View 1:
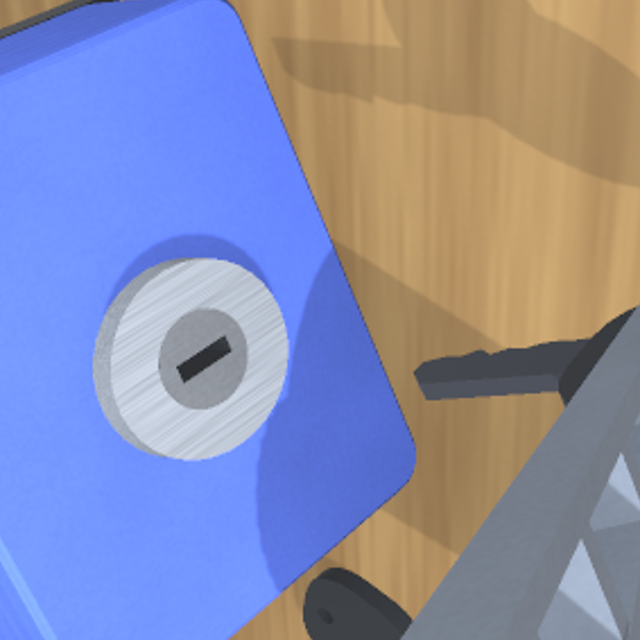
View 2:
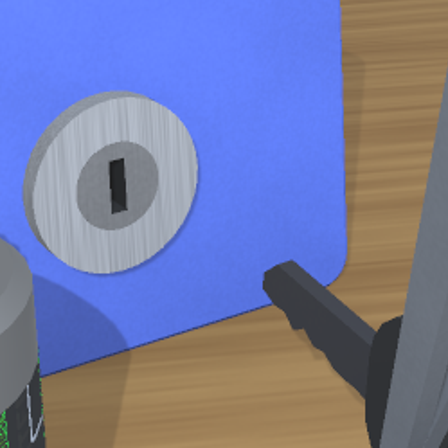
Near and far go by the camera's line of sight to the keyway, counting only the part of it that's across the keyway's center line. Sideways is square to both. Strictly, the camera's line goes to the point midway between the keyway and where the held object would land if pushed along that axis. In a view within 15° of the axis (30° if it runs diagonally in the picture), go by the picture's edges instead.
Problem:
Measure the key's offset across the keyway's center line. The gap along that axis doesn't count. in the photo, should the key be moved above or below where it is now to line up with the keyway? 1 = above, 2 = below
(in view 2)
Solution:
2

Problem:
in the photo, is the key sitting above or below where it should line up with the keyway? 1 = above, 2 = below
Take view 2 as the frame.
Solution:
1

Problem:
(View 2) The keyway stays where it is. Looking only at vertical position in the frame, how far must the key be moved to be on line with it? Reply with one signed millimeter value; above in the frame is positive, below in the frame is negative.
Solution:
-0.8 mm

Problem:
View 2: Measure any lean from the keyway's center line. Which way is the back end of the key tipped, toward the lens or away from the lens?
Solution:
Away from the lens

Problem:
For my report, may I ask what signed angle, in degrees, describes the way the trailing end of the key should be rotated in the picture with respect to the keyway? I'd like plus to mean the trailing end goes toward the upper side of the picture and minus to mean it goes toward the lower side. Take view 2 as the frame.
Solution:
+6°

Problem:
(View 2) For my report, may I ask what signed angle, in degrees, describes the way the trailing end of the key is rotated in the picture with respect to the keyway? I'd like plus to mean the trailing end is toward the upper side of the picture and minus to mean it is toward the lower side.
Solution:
-6°

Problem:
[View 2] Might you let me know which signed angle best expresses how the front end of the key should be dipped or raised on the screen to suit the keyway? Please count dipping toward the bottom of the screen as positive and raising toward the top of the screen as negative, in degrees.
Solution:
+6°
